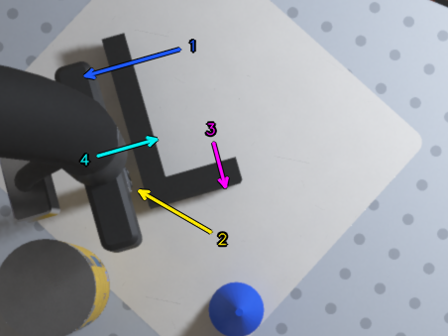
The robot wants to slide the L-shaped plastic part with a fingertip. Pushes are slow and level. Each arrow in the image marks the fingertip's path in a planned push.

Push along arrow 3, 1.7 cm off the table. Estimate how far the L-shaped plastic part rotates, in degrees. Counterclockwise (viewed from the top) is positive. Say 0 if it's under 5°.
-13

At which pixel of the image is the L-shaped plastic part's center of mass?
(157, 139)

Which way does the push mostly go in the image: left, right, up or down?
down

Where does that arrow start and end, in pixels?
From (213, 143) to (225, 186)
